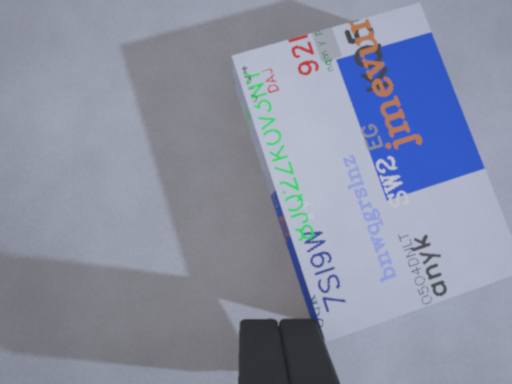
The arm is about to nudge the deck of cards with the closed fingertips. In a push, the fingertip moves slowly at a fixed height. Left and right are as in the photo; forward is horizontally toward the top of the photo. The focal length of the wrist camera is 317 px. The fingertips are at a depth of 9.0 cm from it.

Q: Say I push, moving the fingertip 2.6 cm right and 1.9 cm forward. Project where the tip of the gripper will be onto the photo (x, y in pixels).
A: (364, 286)

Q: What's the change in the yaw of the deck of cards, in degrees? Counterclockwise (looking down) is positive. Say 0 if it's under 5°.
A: 26

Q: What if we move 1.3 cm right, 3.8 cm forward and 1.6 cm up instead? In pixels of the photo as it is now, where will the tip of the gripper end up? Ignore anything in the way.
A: (333, 220)
